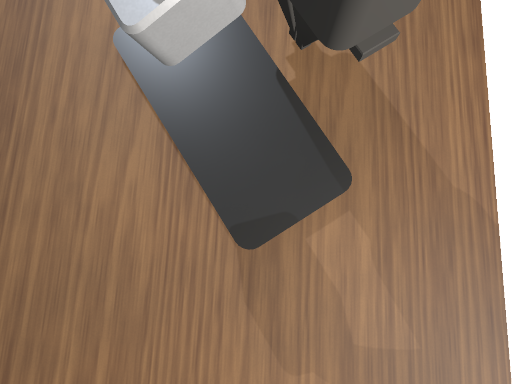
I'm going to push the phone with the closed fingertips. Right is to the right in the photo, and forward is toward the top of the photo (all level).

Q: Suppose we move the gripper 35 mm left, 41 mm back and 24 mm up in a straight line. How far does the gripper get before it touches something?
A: All the way
